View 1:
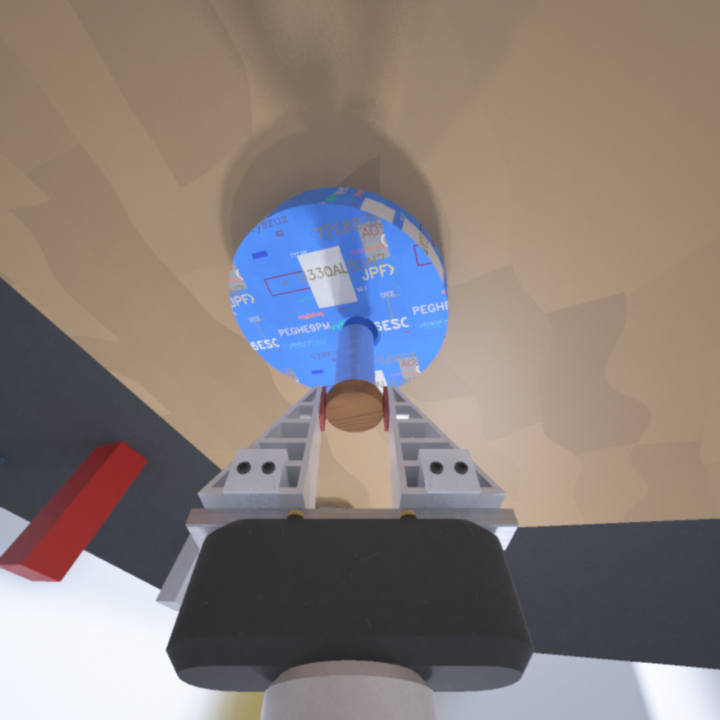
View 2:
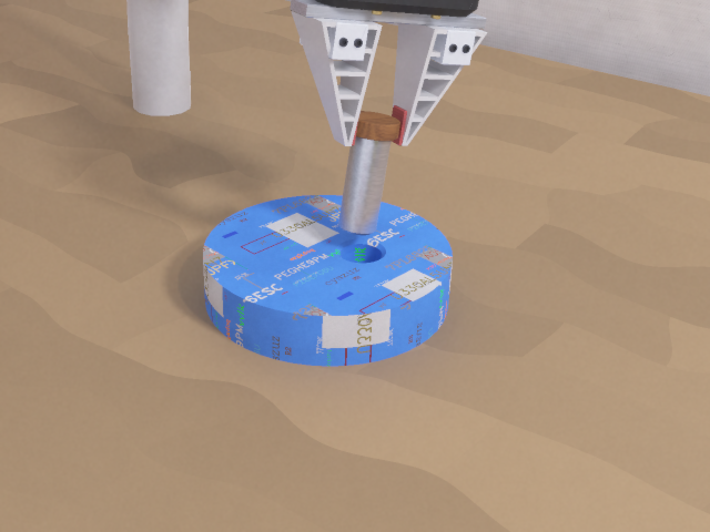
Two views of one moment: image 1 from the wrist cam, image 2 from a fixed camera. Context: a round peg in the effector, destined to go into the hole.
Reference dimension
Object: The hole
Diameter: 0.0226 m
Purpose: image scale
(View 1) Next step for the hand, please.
Swing the round peg's tail end 8.5° left and 5.7° away from the camera, pivoting on its leading end. Move the round peg 1.5 mm right and 4.5 mm away from the camera. Then push it straight in.
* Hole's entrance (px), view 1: (359, 333)
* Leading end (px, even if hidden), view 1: (355, 337)
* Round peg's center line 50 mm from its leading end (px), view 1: (354, 396)
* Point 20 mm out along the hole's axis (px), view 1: (353, 353)
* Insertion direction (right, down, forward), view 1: [0.17, -0.64, 0.75]
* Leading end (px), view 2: (356, 229)
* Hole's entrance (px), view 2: (361, 250)
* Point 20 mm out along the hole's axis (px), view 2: (362, 217)
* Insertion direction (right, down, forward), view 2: [-0.03, 0.87, 0.50]
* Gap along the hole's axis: 10.8 mm
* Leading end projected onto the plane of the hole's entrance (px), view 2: (356, 247)
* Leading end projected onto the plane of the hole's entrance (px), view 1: (358, 327)
